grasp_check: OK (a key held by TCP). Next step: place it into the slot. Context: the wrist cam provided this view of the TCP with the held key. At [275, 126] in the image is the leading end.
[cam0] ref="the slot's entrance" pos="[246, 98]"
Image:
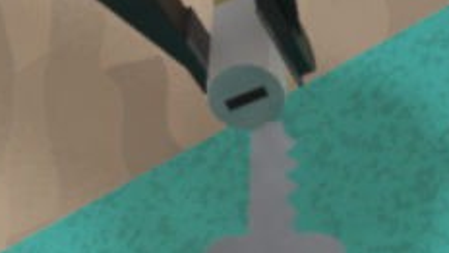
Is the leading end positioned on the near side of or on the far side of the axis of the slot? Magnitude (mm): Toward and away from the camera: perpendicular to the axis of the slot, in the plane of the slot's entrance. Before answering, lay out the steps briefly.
Leading end at [275, 126], slot at [246, 98]
Gap along the axis ≈ 15.1 mm
Pushed straight in, it lands at [275, 71]
Its miss has a component of 27.9 px to the near side
Scale that way ≈ 5.01 px/mm
Offset = 27.9 / 5.01 = 5.6 mm
So: near side, 5.6 mm
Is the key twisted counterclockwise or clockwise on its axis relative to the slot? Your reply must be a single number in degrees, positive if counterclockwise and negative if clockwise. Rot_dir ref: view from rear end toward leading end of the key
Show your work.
Across its leading end, its midline runs from [268, 126] to [282, 126]
Matched to the slot, that would run from [269, 129] to [281, 124]
So it's rolled about 22° clockwise
So: -22
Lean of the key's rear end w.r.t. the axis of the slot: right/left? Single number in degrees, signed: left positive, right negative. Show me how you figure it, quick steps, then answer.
Leading end at [275, 126]
20 mm back along its center line: [275, 209]
If it were straight, that would be at [276, 211]
The difference has a component of 1.2 px left
At about 6.85 px/mm, that's 1.2 / 6.85 = 0.2 mm
Its rear end leans asin(0.2 / 20) = 1° that way, so its leading end points right
So: +1
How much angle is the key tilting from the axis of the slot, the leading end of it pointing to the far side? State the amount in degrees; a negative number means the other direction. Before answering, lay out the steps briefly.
Leading end at [275, 126]
20 mm back along its center line: [275, 209]
If it were straight, that would be at [276, 211]
The difference has a component of 1.8 px to the near side
At about 5.16 px/mm, that's 1.8 / 5.16 = 0.3 mm
Its rear end leans asin(0.3 / 20) = 1° that way, so its leading end points to the far side
So: +1
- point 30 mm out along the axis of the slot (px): [243, 216]
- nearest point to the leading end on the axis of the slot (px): [245, 154]
